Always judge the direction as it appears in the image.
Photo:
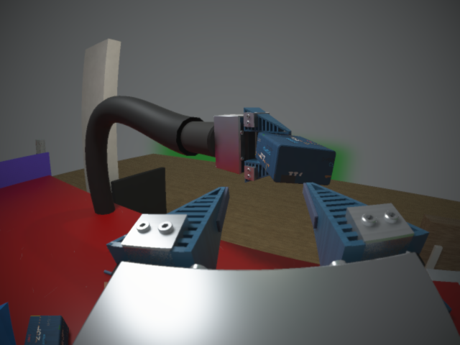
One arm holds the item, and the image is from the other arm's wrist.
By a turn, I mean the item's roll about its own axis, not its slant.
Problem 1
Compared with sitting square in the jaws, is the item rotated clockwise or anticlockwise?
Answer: clockwise
